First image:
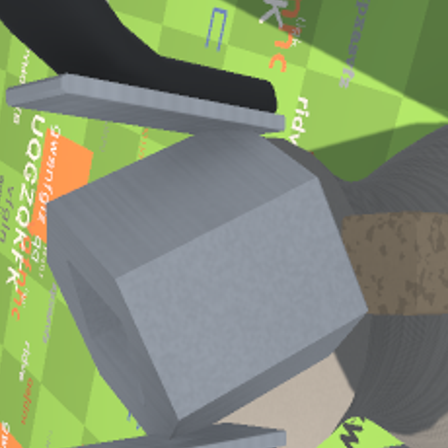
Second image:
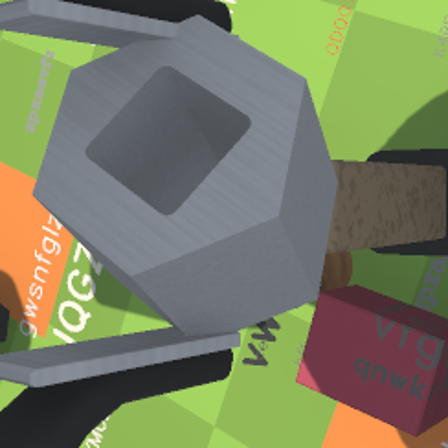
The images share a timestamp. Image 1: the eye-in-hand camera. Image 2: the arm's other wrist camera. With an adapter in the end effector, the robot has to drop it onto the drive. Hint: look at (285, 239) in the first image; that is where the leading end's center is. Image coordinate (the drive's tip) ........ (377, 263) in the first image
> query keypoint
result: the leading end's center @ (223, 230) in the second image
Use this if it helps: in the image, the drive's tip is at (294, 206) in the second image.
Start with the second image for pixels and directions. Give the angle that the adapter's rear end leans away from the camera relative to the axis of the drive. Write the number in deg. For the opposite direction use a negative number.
-18

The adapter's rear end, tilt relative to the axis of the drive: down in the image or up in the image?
up

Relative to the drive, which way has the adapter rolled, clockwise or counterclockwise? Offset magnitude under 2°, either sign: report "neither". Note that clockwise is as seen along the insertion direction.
clockwise

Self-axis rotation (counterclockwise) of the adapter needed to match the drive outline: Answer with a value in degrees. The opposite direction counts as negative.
31

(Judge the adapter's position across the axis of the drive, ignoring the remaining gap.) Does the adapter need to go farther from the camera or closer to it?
Closer to the camera, by 1.3 mm.

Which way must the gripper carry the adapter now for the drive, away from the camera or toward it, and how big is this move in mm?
Toward the camera, 1.3 mm.
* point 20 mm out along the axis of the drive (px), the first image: (256, 262)
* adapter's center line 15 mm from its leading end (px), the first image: (174, 297)
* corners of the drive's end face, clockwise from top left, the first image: (341, 216), (416, 210), (416, 315), (341, 313)
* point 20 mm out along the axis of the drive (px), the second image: (216, 208)
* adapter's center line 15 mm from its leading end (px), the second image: (189, 175)
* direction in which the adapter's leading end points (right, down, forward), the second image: [0.28, 0.43, 0.86]
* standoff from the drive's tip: 16.6 mm
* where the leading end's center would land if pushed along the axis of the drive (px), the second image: (287, 225)
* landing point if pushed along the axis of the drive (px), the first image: (384, 242)

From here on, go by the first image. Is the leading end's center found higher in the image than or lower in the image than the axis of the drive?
higher

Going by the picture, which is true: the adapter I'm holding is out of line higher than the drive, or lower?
higher

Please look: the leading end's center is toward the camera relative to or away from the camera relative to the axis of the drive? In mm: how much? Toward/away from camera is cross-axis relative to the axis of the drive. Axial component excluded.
1.1 mm toward
